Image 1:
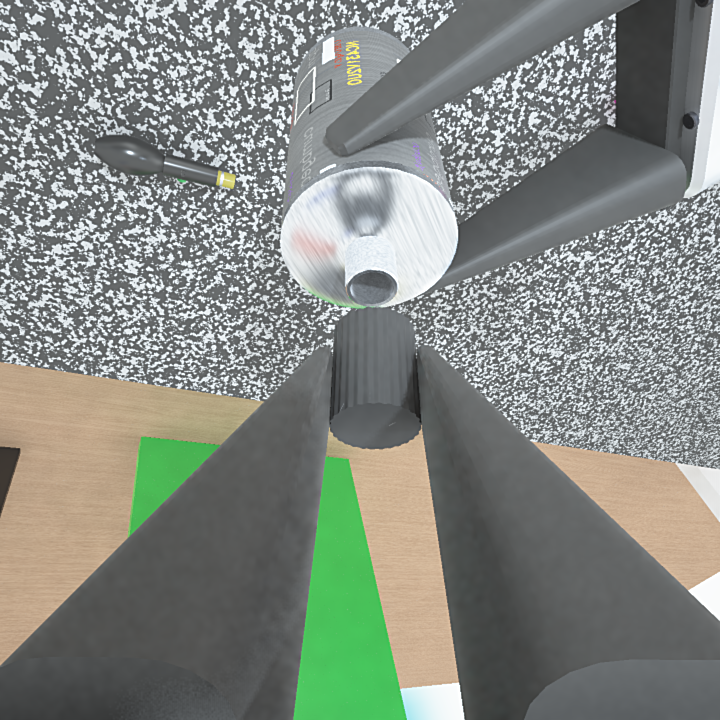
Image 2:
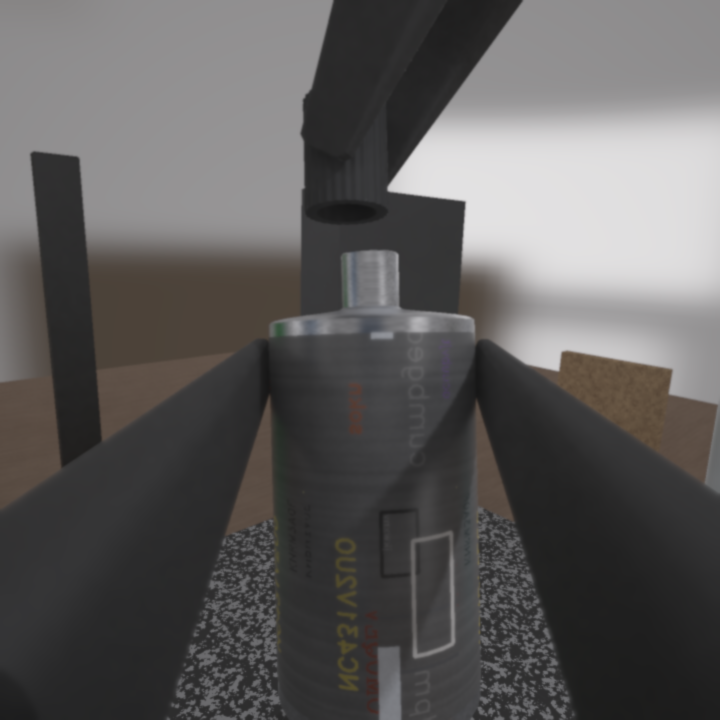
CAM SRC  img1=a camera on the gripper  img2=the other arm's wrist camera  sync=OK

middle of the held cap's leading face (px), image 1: x=374, y=334
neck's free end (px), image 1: x=372, y=288
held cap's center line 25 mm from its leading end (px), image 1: x=375, y=417
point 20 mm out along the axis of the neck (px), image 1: x=376, y=347
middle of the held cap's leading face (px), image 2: x=346, y=213
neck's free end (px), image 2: x=369, y=254
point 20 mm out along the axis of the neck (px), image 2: x=367, y=172
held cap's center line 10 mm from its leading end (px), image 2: x=345, y=173
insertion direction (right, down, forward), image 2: [0.02, 1.00, 0.02]
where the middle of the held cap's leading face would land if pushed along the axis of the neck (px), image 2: x=347, y=256
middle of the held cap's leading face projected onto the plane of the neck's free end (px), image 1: x=372, y=304
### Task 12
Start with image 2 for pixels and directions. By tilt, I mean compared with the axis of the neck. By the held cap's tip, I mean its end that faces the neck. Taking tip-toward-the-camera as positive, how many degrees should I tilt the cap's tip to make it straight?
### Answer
-3 degrees
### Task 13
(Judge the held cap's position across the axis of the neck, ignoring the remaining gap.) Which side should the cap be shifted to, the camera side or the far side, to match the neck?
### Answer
The camera side, 2.0 mm.
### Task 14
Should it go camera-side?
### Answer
Yes.
